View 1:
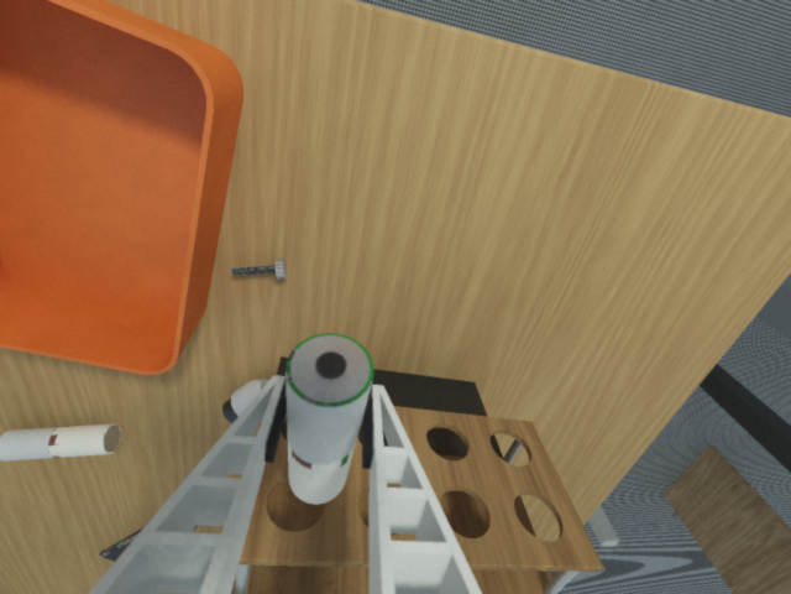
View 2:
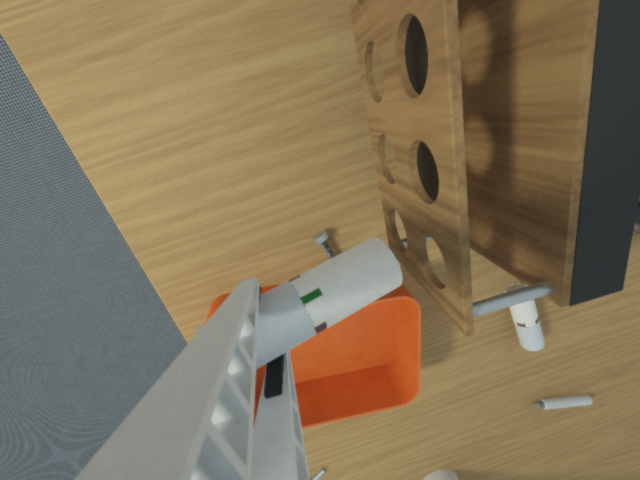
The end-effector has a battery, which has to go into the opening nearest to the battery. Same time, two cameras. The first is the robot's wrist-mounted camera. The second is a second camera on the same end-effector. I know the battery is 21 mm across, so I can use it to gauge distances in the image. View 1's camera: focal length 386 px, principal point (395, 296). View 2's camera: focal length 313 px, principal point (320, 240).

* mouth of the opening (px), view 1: (296, 501)
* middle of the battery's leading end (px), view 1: (318, 473)
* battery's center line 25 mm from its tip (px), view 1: (321, 444)
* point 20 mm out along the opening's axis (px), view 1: (303, 469)
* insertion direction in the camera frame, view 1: [-0.25, 0.83, 0.49]
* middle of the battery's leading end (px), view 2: (385, 261)
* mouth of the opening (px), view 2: (431, 261)
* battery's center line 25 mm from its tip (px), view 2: (328, 292)
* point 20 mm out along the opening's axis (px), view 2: (382, 275)
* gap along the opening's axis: 18 mm
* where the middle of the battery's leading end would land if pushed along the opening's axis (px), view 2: (430, 248)
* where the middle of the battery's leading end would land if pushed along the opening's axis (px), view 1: (311, 501)
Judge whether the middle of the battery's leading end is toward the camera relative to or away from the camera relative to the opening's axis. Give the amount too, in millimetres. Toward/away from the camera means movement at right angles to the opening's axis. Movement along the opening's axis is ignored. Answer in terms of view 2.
3 mm toward
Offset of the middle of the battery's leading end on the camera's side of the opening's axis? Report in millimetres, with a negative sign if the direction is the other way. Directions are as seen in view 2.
3
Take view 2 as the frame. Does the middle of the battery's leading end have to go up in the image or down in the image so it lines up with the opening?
down
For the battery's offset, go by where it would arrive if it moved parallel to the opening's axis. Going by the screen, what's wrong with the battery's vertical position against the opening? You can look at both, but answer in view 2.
It's high
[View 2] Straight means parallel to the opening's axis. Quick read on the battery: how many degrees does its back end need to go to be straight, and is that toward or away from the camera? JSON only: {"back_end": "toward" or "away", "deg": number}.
{"back_end": "away", "deg": 10}
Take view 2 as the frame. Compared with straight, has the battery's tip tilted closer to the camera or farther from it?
Farther from the camera.
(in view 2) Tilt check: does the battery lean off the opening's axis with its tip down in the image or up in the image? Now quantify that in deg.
12 deg up
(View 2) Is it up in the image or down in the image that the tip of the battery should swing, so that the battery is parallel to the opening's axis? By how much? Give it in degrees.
12 deg down
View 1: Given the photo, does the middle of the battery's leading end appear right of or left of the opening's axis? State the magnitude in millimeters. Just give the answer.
5 mm right
